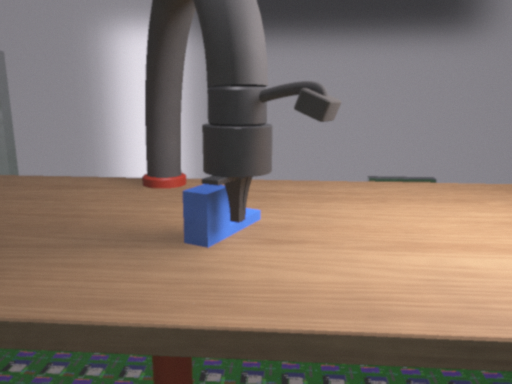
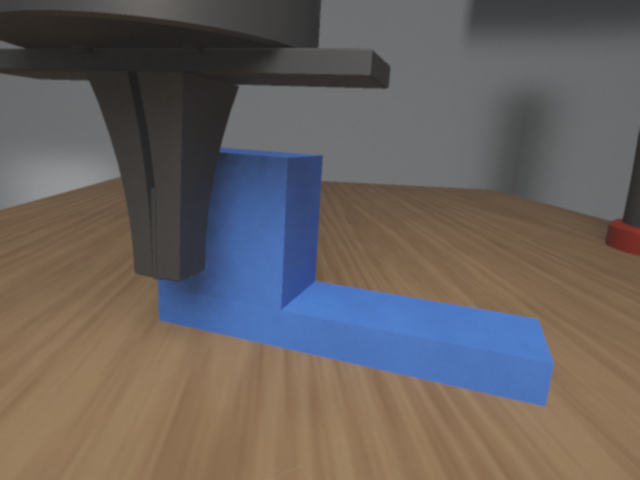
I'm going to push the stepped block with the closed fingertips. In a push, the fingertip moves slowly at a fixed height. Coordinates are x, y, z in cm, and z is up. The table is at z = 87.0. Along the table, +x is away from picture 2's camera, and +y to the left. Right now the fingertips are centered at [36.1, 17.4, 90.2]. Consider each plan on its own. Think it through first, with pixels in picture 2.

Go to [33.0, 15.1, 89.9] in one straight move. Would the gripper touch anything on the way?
Path of the gripper's tip: [170, 273] to [223, 329]
Height above the table: 3.2 cm to 2.9 cm
Nothing is in the way.
Answer: No

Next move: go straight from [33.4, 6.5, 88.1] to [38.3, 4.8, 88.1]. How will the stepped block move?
Center of mass: [282, 260]
Path: [548, 403] to [526, 327]
Looking along the push, its line passes 9.3 cm right of the center of mass.
Pushing on the right turns it counterclockwise.
Answer: It slides, and turns counterclockwise by about 20° (seen from above).

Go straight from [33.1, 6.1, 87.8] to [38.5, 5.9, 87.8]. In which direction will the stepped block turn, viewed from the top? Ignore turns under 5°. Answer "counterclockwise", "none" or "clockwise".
Center of mass: [282, 260]
Path: [568, 421] to [495, 332]
Looking along the push, its line passes 8.3 cm right of the center of mass.
Pushing on the right turns it counterclockwise.
Answer: counterclockwise

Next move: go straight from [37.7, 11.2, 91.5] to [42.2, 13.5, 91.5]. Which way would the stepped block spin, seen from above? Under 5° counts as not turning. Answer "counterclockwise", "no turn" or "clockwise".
Center of mass: [282, 260]
Path: [367, 233] to [303, 208]
Looking along the push, its line passes 1.7 cm right of the center of mass.
Pushing on the right turns it counterclockwise.
Answer: counterclockwise
